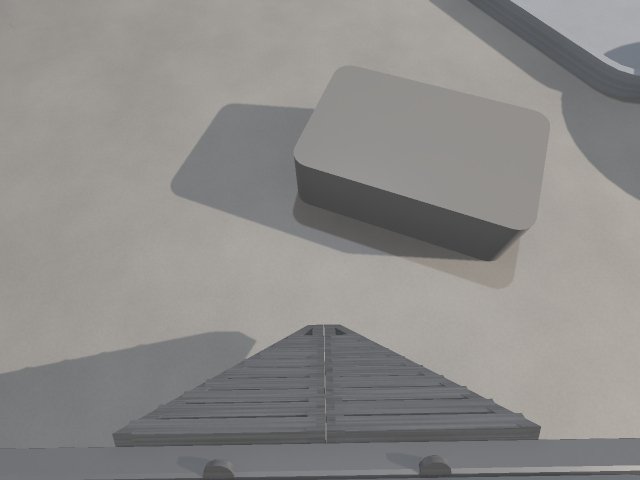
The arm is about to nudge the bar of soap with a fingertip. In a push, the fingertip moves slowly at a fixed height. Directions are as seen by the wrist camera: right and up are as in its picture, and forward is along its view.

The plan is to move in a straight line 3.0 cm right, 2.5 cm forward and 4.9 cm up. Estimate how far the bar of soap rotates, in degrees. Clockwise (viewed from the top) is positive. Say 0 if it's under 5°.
0

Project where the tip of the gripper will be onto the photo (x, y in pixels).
(403, 181)

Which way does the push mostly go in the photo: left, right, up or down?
up

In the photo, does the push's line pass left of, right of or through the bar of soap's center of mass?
Through it

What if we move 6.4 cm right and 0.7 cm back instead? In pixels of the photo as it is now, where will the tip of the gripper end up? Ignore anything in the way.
(547, 337)

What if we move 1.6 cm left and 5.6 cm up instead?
(272, 145)

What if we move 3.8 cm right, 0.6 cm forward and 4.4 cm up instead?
(441, 189)
